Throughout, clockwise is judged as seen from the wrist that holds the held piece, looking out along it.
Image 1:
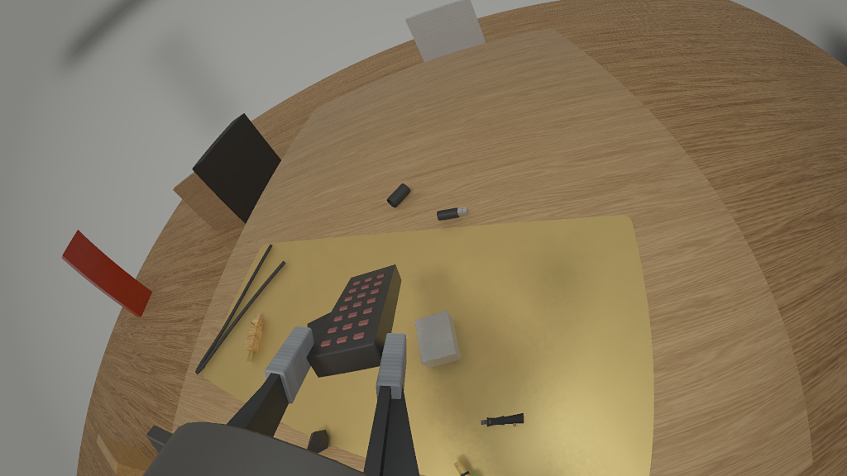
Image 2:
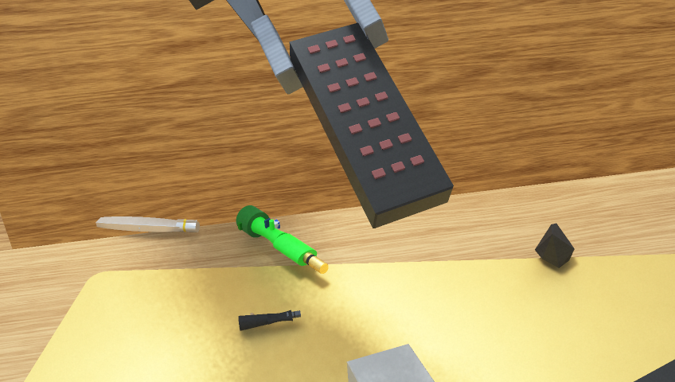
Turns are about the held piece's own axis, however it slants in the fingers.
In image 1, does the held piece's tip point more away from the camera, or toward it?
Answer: Away

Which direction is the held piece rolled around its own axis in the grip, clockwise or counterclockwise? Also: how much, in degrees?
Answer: Counterclockwise, 19 degrees

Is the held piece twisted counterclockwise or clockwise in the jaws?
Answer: Counterclockwise
